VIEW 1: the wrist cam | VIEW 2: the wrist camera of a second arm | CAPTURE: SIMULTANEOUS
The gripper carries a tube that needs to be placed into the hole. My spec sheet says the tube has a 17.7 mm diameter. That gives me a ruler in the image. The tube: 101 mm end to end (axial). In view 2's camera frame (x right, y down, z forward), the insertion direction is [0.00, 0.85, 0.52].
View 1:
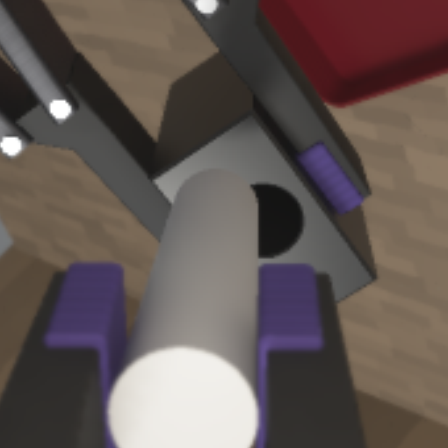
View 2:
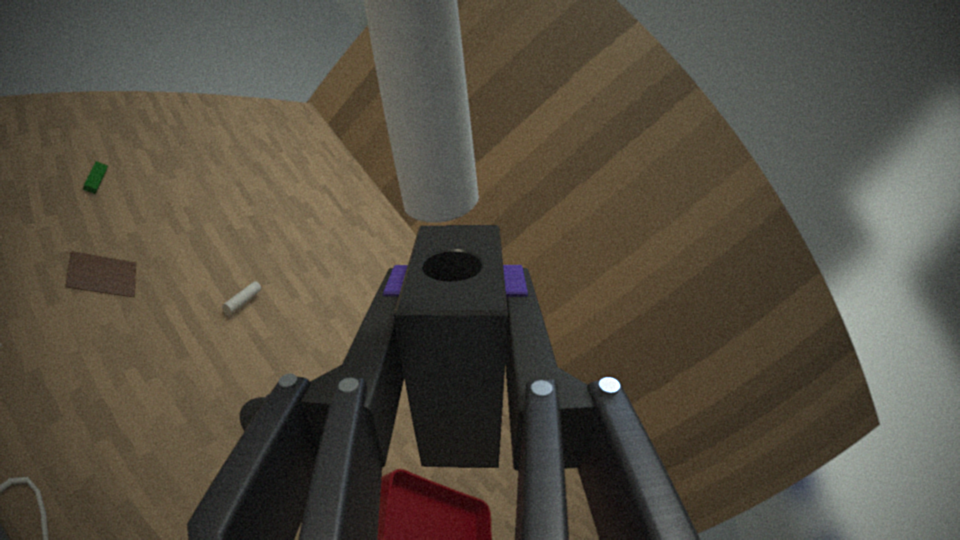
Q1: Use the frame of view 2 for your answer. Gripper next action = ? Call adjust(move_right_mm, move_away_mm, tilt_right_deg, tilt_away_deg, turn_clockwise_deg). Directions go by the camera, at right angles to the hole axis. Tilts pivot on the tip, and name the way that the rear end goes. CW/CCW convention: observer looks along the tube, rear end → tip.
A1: adjust(2.1, 17.9, 6, 7, 0)
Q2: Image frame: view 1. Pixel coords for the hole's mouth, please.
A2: (262, 221)
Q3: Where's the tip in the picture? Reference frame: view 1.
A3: (215, 209)
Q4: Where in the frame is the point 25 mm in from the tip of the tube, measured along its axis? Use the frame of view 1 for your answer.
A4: (210, 242)
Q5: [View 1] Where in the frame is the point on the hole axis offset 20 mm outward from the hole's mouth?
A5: (263, 259)
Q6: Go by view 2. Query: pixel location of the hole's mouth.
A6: (451, 264)
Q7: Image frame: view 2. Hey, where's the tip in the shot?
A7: (441, 204)
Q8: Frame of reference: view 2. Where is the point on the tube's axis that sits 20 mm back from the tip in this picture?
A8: (429, 124)
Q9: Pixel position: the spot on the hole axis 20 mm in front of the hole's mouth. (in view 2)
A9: (449, 203)
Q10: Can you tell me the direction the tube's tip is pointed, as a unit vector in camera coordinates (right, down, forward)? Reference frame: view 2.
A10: [0.09, 0.77, 0.63]
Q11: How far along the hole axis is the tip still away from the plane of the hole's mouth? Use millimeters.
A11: 27 mm
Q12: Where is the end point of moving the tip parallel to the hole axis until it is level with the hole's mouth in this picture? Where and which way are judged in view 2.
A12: (446, 298)
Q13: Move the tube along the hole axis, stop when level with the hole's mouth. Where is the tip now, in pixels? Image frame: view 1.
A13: (219, 162)
